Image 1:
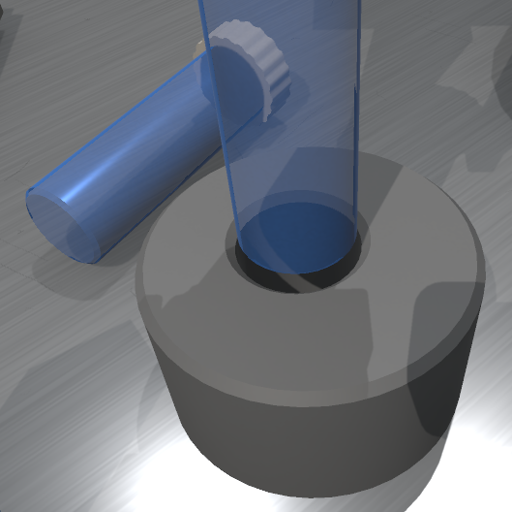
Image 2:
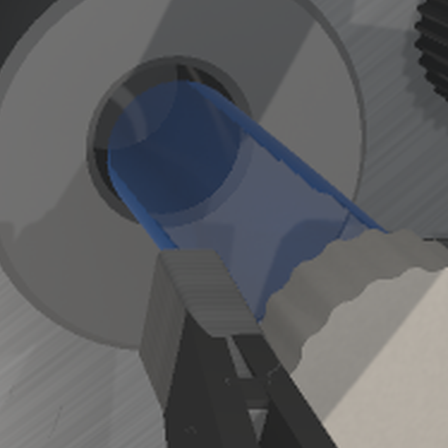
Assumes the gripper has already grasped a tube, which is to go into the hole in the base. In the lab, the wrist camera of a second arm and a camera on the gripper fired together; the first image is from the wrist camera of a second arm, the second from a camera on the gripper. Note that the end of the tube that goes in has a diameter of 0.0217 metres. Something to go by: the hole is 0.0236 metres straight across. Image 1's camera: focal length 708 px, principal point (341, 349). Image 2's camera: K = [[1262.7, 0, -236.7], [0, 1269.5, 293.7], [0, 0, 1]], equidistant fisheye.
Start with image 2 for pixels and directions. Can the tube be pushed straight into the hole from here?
Yes. It's lined up and straight, so guide it straight in.
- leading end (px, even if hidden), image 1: (297, 233)
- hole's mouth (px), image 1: (298, 238)
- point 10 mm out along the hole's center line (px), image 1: (294, 197)
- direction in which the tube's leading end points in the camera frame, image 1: [0.00, 0.60, 0.80]
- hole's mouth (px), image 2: (171, 143)
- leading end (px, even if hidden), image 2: (175, 150)
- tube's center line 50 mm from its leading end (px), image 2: (304, 286)
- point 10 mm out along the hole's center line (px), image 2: (192, 164)
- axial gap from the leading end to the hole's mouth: 1.8 mm
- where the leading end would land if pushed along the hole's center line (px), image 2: (171, 146)
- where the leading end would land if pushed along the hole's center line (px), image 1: (298, 240)
